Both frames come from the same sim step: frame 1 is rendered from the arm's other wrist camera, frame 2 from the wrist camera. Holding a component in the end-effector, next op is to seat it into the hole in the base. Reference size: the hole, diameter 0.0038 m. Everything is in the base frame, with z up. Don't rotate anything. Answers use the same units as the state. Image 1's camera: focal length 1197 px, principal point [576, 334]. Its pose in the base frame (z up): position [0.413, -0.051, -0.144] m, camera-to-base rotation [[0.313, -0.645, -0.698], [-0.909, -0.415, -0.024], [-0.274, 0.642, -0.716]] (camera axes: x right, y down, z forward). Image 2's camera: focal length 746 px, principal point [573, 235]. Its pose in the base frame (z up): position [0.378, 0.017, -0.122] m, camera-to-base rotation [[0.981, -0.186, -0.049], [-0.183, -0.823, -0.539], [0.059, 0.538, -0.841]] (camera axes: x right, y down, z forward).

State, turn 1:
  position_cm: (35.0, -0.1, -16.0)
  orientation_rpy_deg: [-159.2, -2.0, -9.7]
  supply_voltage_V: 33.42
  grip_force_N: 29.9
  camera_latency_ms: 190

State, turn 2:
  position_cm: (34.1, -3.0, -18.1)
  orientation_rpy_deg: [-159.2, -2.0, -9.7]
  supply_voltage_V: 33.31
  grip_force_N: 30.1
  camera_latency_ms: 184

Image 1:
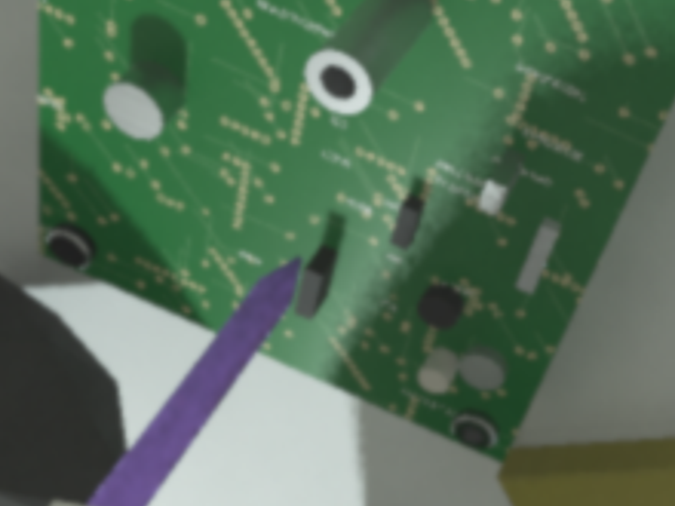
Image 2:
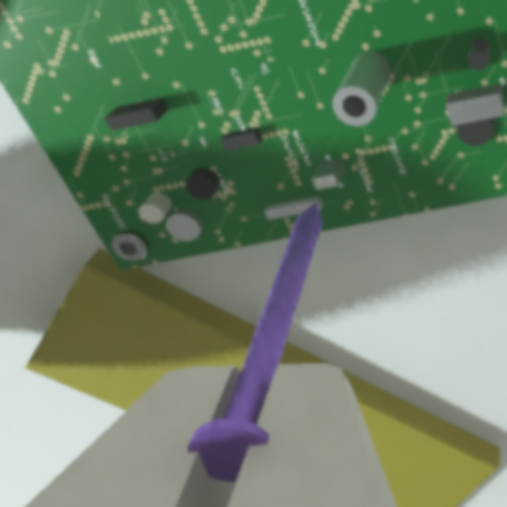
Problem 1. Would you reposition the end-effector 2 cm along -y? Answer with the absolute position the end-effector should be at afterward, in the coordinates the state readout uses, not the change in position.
(34.1, -5.0, -18.1)

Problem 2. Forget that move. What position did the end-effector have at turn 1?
(35.0, -0.1, -16.0)

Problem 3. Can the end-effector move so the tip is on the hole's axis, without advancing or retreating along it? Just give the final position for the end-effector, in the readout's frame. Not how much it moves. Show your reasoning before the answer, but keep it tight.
Now at (34.1, -3.0, -18.1)
Move by (0.4, 0.6, 0.0)
x: 34.1 + 0.4 = 34.5
y: -3.0 + 0.6 = -2.4
z: -18.1 + 0.0 = -18.1
Answer: (34.5, -2.4, -18.1)
